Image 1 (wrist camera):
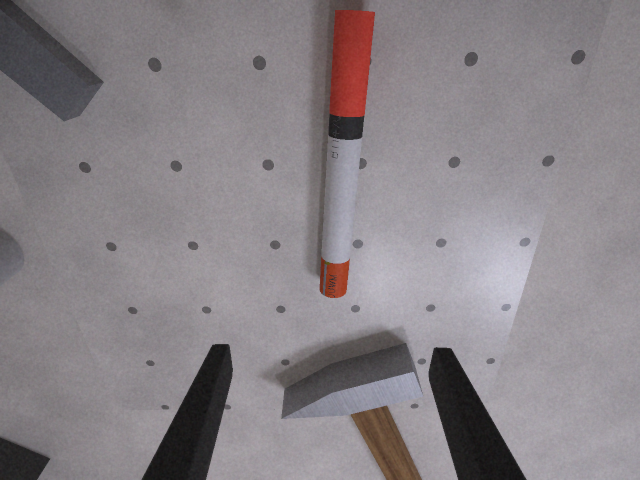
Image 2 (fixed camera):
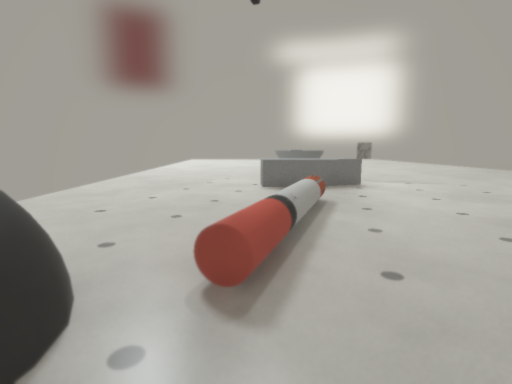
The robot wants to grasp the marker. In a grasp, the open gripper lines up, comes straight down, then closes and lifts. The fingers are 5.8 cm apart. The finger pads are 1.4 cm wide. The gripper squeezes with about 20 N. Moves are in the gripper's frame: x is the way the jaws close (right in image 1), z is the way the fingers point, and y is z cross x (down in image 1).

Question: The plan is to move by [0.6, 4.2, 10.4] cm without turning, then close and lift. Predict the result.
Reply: It's held firmly, and lifts cleanly.
